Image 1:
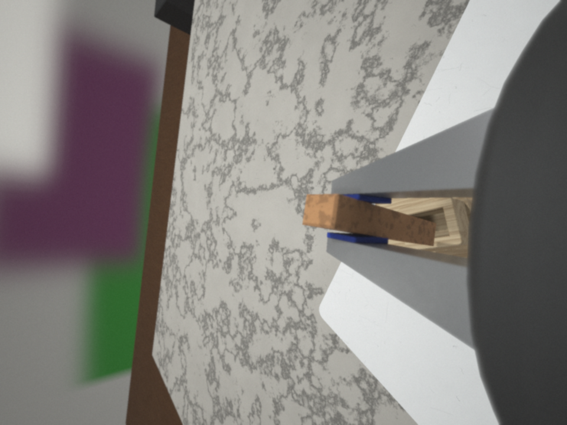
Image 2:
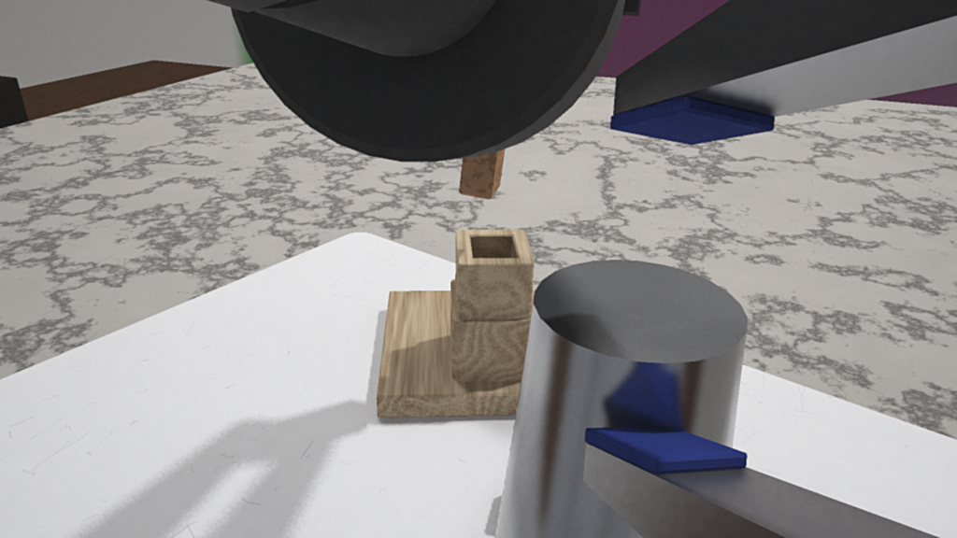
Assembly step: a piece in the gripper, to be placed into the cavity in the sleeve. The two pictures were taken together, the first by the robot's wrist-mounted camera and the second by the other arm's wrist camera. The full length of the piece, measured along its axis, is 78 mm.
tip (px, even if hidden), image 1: (419, 233)
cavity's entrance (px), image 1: (427, 224)
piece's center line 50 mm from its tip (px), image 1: (364, 220)
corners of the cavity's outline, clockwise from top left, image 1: (407, 215), (442, 207), (449, 235), (412, 241)
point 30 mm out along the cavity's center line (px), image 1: (404, 223)
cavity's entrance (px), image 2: (493, 245)
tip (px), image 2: (479, 191)
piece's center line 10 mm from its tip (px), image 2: (483, 164)
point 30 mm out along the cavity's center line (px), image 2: (495, 169)
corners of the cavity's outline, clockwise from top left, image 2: (470, 235), (512, 234), (518, 257), (472, 257)
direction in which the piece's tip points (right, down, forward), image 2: [-0.12, 0.90, 0.41]
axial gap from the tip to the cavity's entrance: 23.2 mm
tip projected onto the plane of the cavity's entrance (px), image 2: (478, 250)
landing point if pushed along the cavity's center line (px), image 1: (436, 233)

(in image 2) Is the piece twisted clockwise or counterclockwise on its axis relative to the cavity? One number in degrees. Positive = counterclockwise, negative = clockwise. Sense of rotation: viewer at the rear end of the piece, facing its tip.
-16

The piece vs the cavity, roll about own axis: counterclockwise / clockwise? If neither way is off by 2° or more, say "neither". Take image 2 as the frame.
clockwise

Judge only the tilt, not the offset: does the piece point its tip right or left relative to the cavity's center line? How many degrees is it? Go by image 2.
left, 6°

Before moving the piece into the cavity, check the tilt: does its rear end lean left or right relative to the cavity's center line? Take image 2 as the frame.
right

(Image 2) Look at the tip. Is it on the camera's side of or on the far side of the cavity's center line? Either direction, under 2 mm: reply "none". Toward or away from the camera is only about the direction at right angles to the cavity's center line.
camera's side

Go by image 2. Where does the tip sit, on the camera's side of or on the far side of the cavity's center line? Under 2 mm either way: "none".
camera's side

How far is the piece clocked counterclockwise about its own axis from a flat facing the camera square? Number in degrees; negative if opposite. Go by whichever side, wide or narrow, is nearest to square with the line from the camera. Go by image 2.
-10

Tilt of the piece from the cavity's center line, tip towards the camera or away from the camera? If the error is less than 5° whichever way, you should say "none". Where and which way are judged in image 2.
none

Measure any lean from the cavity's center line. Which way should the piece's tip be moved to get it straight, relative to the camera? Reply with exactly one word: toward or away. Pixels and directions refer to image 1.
away

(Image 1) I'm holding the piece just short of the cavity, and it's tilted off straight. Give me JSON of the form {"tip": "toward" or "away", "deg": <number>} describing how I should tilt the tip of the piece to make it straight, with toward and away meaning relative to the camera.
{"tip": "away", "deg": 3}

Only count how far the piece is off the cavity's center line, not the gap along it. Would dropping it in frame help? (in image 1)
No

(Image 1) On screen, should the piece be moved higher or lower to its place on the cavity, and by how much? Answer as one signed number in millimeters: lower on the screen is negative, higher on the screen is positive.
+4.8 mm
